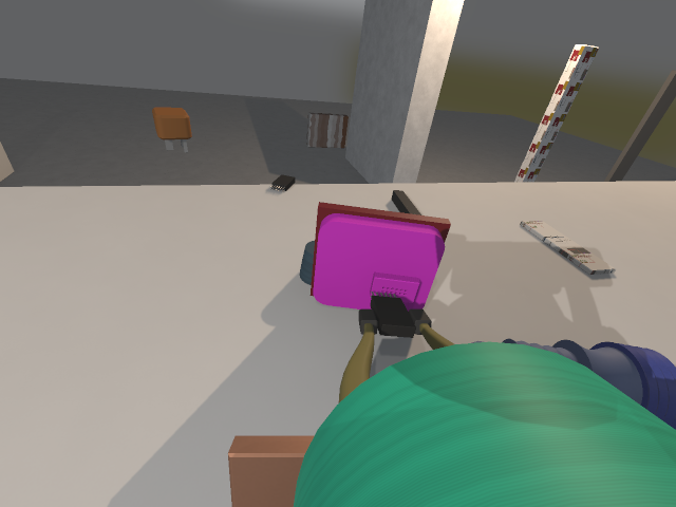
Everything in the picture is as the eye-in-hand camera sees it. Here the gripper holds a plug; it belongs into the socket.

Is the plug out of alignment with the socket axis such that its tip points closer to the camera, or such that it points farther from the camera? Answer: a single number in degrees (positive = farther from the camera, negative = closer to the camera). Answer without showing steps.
10.6

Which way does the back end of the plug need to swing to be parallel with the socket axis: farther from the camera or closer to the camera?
Farther
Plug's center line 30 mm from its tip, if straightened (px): [386, 336]

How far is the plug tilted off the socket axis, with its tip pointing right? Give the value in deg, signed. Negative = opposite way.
-9.9
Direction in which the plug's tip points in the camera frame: [-0.08, -0.37, 0.93]
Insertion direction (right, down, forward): [0.06, -0.55, 0.83]

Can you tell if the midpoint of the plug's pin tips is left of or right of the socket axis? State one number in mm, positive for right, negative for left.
-6.7

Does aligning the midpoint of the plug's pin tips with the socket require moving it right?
Yes
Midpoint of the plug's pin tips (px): [382, 295]

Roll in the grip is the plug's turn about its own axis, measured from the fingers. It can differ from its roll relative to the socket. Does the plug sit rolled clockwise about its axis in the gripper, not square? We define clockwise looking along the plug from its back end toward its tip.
Yes
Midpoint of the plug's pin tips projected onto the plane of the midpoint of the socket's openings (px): [382, 292]
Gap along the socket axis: 2.6 mm

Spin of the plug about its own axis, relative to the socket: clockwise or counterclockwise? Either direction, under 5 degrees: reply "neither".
neither
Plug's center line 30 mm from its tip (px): [395, 326]
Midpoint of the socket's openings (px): [394, 291]

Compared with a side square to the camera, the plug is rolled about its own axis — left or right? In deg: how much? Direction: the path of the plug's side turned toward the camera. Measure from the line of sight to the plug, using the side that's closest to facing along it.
Right, 31.9 degrees
